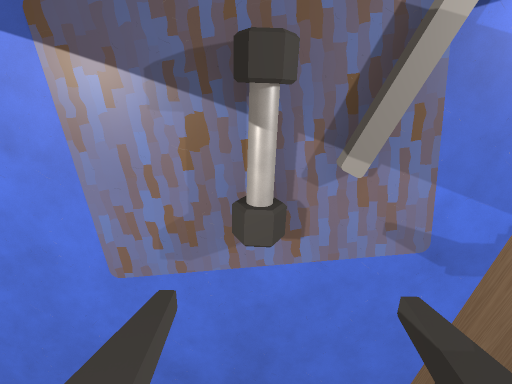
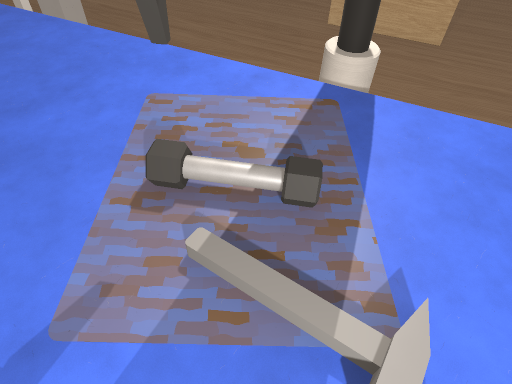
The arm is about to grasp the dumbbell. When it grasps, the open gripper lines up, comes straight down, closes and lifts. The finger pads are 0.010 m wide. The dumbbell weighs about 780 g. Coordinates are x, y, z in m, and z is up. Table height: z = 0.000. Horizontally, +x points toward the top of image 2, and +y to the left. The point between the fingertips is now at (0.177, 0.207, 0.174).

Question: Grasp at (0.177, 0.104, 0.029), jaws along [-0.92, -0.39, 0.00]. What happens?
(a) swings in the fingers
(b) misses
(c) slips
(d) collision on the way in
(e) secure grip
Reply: c
